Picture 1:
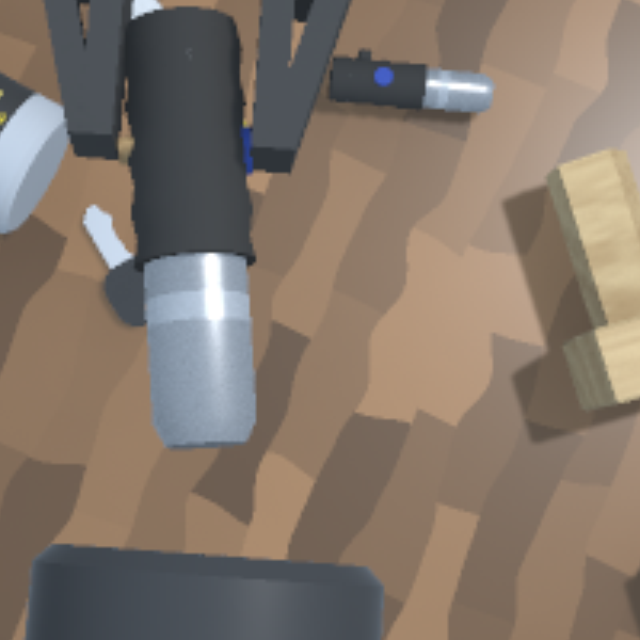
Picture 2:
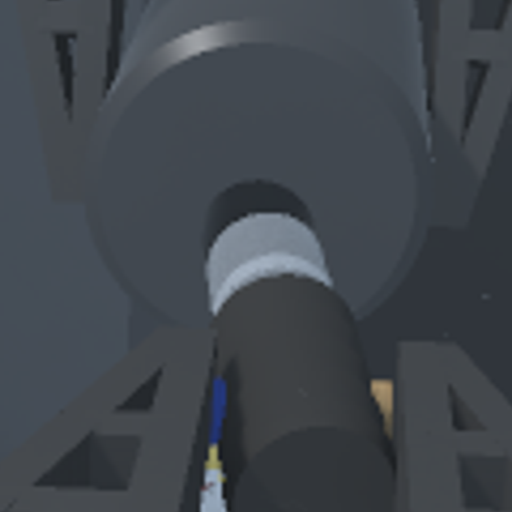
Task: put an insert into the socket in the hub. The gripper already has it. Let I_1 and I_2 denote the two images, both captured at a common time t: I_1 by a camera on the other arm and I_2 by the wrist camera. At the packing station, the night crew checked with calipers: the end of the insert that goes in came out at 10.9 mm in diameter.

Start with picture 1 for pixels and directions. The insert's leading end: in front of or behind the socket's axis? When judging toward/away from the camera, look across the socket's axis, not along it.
in front
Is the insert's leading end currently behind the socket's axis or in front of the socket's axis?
in front
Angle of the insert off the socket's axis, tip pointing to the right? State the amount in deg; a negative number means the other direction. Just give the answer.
7.9
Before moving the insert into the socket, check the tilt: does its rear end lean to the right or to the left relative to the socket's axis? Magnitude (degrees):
7.9° left
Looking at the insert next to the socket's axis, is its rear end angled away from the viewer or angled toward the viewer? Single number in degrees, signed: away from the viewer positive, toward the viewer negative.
-0.1
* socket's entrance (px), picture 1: (207, 554)
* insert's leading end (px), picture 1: (206, 445)
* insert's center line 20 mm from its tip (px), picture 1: (194, 256)
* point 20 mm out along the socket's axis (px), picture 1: (222, 365)
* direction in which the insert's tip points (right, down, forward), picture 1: [0.07, 0.99, -0.14]
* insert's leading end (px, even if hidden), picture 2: (263, 256)
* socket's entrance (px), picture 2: (257, 233)
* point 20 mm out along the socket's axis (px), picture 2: (244, 316)
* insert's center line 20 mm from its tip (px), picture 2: (283, 349)
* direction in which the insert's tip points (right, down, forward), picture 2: [-0.19, -0.22, 0.96]
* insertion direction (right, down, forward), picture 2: [-0.05, -0.21, 0.98]
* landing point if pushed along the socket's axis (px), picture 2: (269, 213)
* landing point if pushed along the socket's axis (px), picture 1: (197, 554)
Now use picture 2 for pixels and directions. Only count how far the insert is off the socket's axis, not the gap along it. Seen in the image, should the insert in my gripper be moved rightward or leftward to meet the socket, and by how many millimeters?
Leftward, 0.9 mm
